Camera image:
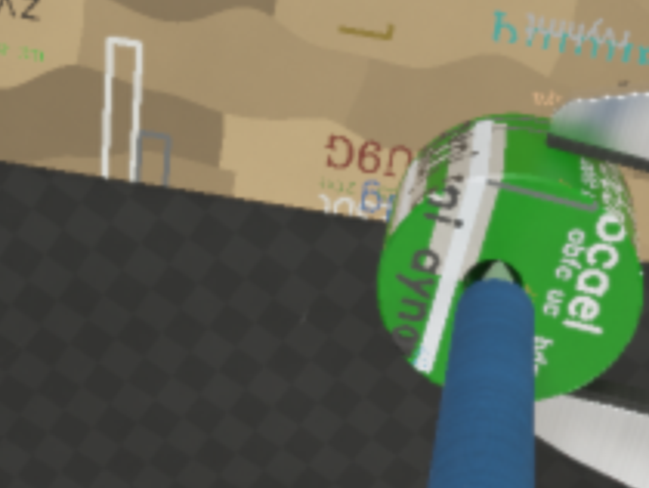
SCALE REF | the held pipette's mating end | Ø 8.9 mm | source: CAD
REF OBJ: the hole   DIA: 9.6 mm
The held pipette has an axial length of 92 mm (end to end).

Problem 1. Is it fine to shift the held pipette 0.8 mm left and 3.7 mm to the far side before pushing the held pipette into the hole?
Not yet. Tilt the held pipette's back end 9.9° to the far side, pivoting on its leading end. Then make that move, and push it straight in.
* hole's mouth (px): (492, 286)
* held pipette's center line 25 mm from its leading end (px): (494, 328)
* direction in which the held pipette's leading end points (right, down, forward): [0.04, -0.41, 0.91]
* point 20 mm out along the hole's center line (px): (487, 357)
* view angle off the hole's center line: 30.3°
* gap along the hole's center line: 0.3 mm
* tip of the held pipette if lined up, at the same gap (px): (492, 287)
